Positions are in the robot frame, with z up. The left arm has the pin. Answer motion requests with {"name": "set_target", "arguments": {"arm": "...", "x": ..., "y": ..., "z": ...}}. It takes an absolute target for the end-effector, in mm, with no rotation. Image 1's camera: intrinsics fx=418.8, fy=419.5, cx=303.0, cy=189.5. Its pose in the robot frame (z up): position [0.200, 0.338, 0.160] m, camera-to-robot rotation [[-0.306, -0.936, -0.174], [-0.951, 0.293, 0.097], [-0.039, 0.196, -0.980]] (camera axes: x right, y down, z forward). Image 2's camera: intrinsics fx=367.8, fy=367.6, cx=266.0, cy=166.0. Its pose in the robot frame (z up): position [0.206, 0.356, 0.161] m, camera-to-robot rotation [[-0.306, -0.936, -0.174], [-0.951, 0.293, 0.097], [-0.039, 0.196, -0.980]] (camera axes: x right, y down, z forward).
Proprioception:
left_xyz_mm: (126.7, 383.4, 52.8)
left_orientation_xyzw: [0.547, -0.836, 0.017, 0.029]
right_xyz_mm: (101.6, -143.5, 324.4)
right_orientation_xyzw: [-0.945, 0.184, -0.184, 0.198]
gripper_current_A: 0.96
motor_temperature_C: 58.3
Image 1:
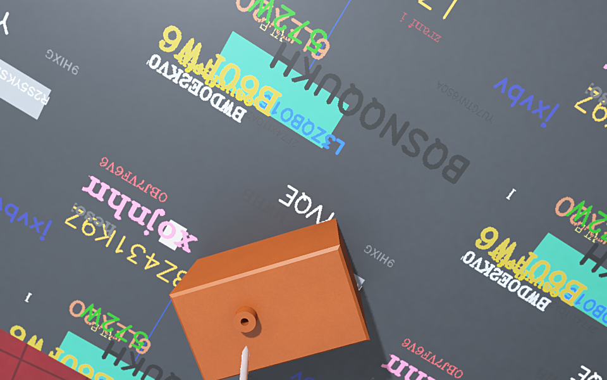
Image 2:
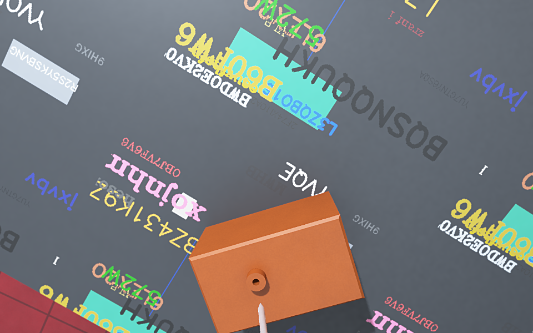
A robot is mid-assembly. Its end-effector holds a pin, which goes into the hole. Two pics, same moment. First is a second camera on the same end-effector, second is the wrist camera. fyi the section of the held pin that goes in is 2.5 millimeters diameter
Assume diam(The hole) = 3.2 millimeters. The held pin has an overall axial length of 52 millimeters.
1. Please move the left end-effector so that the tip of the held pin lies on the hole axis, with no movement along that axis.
{"name": "set_target", "arguments": {"arm": "left", "x": 130.4, "y": 385.0, "z": 52.8}}
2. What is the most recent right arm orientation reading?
[-0.945, 0.184, -0.184, 0.198]
